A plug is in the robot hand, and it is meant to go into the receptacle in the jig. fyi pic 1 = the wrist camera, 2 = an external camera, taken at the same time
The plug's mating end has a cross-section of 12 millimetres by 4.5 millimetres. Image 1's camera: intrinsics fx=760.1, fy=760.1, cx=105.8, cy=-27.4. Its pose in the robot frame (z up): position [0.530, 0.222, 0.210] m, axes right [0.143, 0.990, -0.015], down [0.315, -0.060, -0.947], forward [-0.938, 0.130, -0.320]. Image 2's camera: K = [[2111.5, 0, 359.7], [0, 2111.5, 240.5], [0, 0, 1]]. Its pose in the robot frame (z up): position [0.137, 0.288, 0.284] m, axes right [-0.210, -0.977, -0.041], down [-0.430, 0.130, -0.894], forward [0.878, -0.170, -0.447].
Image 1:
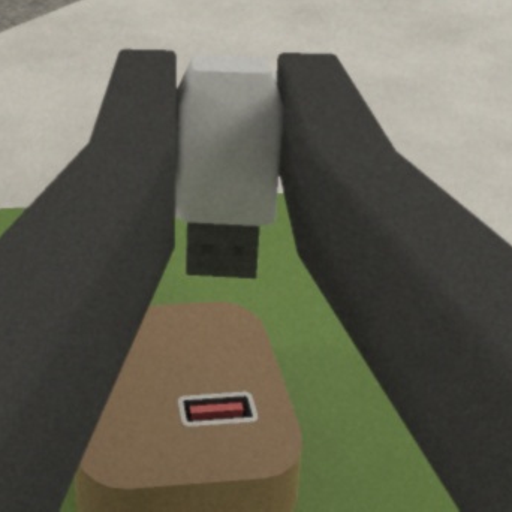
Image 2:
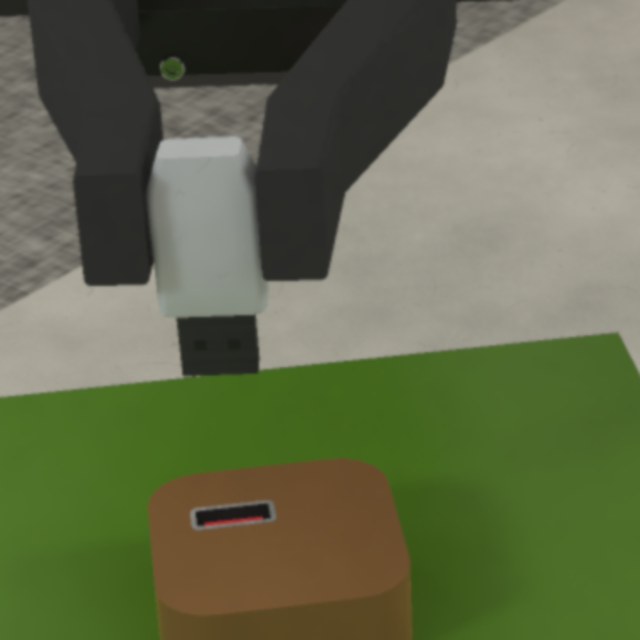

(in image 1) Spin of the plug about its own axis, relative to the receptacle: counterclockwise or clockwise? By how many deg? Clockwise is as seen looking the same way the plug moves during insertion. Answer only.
Clockwise, 9.0°
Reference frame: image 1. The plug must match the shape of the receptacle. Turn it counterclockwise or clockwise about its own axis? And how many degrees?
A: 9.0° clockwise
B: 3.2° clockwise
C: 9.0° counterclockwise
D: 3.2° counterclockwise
C
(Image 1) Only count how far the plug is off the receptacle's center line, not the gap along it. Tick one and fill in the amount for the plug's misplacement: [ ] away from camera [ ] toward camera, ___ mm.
Away from camera, 2.2 mm
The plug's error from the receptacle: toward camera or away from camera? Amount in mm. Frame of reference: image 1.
Away from camera, 2.2 mm.
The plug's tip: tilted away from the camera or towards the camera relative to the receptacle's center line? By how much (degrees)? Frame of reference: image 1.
Towards, 2.1°
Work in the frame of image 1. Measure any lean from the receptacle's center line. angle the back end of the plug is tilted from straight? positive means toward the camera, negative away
-2.1°
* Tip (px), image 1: [220, 269]
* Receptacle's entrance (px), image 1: [217, 408]
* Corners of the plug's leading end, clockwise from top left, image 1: [185, 259], [254, 262], [256, 280], [185, 276]
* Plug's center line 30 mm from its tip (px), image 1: [228, 113]
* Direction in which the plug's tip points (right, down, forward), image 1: [0.00, 0.96, 0.29]
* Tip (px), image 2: [221, 368]
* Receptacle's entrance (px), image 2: [233, 515]
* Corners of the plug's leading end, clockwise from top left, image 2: [184, 362], [260, 359], [258, 374], [182, 377]
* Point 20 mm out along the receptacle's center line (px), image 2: [224, 410]
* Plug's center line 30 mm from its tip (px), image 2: [204, 199]
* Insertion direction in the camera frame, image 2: [0.04, 0.89, 0.45]
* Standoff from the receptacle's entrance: 29.1 mm
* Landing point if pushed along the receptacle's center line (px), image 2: [233, 522]
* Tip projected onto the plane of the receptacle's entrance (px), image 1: [215, 398]
